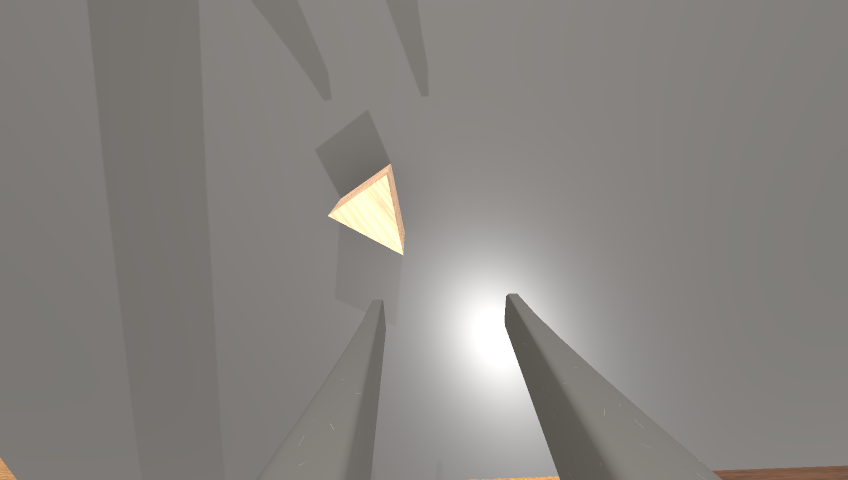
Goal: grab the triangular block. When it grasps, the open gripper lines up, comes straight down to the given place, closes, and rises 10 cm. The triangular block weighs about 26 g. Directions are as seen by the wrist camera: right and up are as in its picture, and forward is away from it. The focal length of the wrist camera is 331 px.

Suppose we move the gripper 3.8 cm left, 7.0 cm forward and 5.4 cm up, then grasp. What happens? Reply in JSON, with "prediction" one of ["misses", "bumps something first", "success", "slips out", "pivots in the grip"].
{"prediction": "bumps something first"}
